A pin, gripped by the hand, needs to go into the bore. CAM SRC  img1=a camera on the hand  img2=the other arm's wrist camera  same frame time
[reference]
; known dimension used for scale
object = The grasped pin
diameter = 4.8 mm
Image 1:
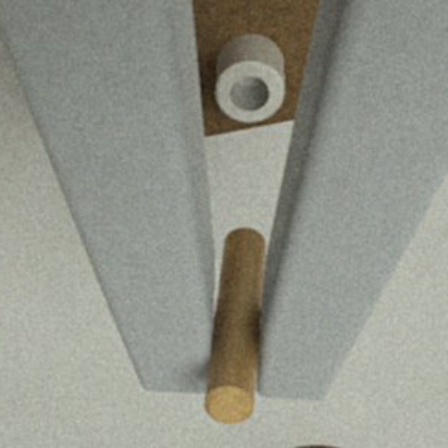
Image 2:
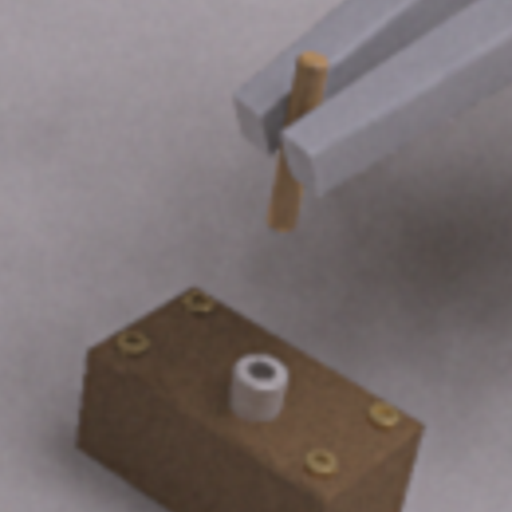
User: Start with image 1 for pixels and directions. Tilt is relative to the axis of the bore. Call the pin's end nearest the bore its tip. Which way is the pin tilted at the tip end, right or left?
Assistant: Right
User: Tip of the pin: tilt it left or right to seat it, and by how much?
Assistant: Left by 3°
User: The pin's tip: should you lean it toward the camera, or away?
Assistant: toward
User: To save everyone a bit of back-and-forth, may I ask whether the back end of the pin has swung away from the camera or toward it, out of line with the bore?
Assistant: Toward
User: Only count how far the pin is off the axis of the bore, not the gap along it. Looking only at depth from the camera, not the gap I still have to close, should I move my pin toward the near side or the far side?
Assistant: Toward the near side.
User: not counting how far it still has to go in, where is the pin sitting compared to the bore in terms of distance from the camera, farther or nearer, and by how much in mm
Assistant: farther, 1.7 mm
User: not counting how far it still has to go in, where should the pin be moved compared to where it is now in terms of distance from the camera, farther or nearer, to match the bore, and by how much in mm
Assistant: nearer, 1.7 mm
